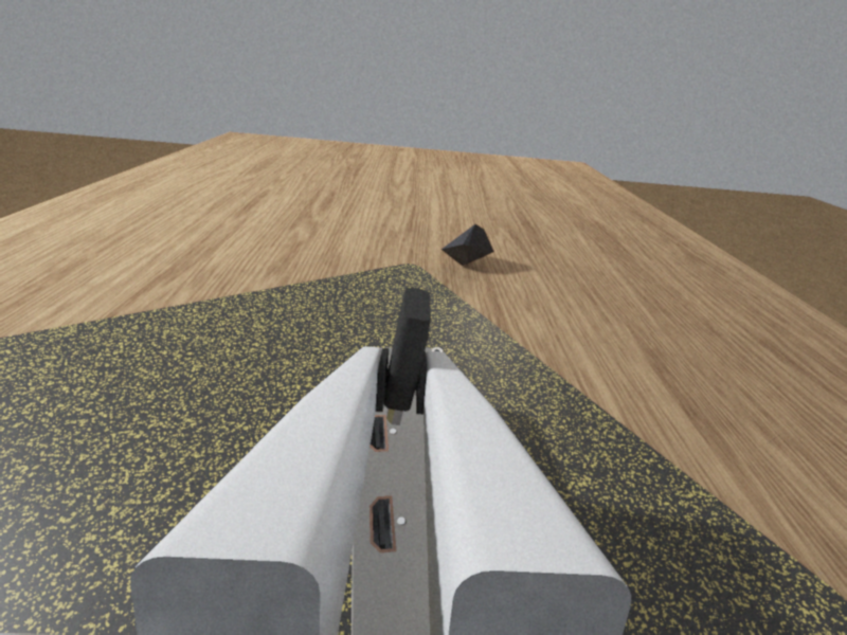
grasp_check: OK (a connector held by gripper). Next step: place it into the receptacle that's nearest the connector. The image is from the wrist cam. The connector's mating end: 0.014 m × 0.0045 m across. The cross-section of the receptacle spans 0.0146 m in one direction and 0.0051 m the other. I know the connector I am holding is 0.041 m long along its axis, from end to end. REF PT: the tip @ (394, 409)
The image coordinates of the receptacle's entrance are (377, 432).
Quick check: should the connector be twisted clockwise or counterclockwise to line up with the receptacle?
counterclockwise
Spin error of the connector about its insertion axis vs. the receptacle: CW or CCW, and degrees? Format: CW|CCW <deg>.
CW 7.8
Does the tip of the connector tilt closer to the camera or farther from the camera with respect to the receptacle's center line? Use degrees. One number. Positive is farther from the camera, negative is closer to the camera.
-1.6
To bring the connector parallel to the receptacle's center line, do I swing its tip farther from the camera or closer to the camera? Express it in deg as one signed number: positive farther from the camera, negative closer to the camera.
+1.6
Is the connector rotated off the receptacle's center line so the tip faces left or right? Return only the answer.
Left
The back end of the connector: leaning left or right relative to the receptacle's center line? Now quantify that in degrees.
Right, 6.7°
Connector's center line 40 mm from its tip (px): (416, 306)
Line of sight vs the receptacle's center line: 41.6°
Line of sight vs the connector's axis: 46.8°
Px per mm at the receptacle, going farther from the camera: 2.2
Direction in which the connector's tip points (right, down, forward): [-0.20, 0.84, 0.50]
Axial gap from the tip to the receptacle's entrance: 11.2 mm
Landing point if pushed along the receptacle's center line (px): (392, 432)
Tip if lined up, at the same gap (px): (378, 409)
